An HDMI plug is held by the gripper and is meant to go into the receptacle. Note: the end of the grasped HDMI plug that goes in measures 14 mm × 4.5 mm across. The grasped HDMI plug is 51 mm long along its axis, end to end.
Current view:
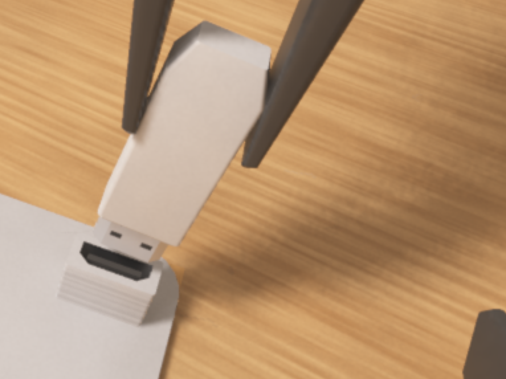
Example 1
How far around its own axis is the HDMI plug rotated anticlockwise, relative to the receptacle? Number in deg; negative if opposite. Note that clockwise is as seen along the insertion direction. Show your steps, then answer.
Across its tip, its midline runs from [92, 231] to [159, 258]
Matched to the receptacle, that would run from [92, 231] to [159, 259]
So it's rolled about 1° anticlockwise
Final answer: +1

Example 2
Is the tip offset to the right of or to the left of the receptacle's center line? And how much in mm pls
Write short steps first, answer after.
Tip at [126, 245], receptacle at [115, 262]
Gap along the axis ≈ 4.6 mm
Pushed straight in, it lands at [120, 259]
Its miss has a component of 3.6 px to the right
Scale that way ≈ 5.08 px/mm
Offset = 3.6 / 5.08 = 0.7 mm
Final answer: 0.7 mm right

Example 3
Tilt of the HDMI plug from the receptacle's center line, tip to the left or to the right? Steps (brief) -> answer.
Tip at [126, 245]
50 mm back along its center line: [233, 47]
If it were straight, that would be at [207, 38]
The difference has a component of 27.4 px to the right
At about 6.75 px/mm, that's 27.4 / 6.75 = 4.1 mm
Its back end leans asin(4.1 / 50) = 5° that way, so its tip points to the left
Final answer: Left

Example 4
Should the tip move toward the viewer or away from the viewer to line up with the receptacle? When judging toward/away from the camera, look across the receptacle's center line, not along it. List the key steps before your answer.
Tip at [126, 245], receptacle at [115, 262]
Gap along the axis ≈ 4.6 mm
Pushed straight in, it lands at [120, 259]
Its miss has a component of 5.2 px away from the viewer
Scale that way ≈ 3.89 px/mm
Offset = 5.2 / 3.89 = 1.3 mm
Final answer: Toward

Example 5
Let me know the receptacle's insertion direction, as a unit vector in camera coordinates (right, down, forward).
[-0.21, 0.63, 0.75]

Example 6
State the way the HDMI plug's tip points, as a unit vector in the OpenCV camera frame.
[-0.29, 0.61, 0.74]

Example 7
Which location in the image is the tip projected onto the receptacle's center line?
[120, 248]

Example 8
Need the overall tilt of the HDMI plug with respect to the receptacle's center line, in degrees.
5

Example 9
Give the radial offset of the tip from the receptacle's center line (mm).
1.5
